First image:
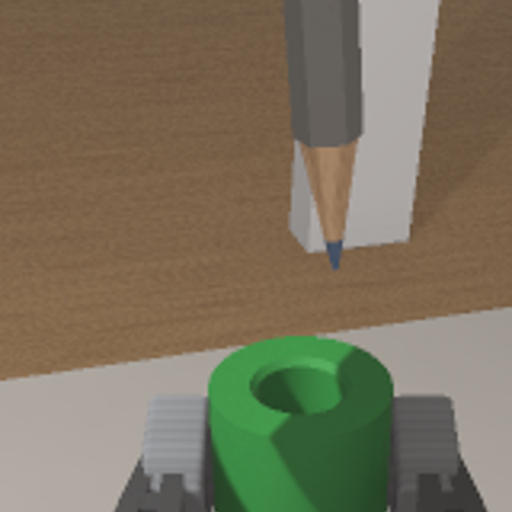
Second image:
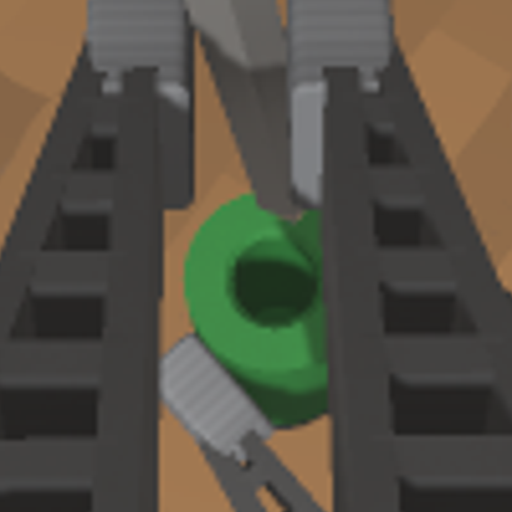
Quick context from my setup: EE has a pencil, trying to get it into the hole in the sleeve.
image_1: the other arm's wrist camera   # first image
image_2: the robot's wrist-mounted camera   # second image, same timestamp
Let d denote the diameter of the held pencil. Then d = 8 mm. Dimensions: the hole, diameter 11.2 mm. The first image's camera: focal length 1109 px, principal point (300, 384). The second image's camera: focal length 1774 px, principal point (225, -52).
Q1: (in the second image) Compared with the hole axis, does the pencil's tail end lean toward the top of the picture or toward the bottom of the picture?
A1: Down

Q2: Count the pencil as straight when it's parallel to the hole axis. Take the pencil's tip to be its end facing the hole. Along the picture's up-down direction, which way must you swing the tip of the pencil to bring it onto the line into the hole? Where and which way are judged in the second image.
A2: Downward

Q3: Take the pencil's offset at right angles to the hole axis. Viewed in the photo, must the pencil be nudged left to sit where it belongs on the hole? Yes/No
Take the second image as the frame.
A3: Yes

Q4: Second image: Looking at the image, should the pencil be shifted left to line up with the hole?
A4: Yes

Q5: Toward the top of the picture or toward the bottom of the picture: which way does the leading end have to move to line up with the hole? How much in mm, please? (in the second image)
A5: Down, 3.3 mm

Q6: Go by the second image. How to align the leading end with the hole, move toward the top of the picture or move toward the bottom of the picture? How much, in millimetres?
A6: Down, 3.3 mm

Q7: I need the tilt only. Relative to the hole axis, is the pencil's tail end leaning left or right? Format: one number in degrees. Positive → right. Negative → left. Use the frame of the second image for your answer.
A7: -4

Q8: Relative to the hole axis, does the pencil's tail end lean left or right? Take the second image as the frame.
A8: Left
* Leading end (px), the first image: (335, 268)
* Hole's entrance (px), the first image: (300, 384)
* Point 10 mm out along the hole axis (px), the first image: (300, 316)
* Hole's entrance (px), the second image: (275, 278)
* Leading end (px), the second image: (295, 219)
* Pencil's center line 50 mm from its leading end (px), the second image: (260, 96)
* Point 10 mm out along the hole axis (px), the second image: (273, 259)
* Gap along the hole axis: 16.3 mm
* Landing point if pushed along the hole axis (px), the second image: (295, 252)
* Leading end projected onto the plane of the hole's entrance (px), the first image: (333, 381)
